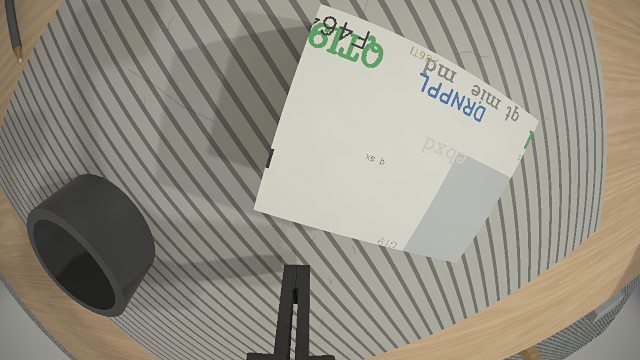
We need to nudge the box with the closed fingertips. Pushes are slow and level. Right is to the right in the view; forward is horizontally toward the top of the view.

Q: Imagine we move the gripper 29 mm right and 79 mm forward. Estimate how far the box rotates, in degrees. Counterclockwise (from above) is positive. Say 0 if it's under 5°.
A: -11
